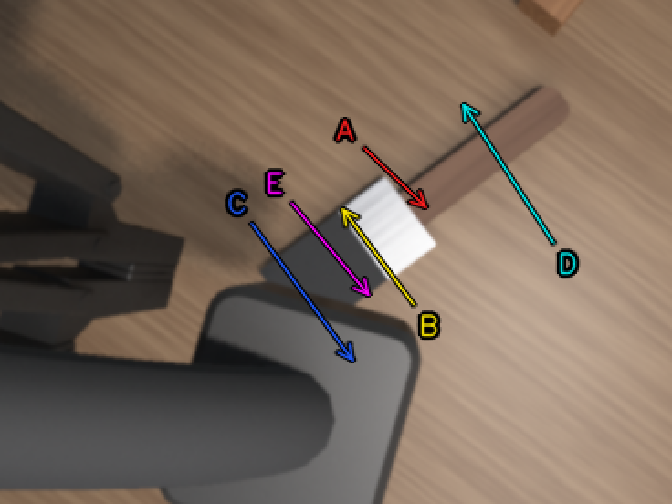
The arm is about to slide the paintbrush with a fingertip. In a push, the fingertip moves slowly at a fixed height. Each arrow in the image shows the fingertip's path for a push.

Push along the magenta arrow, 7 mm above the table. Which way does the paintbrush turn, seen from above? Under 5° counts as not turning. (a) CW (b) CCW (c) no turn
b
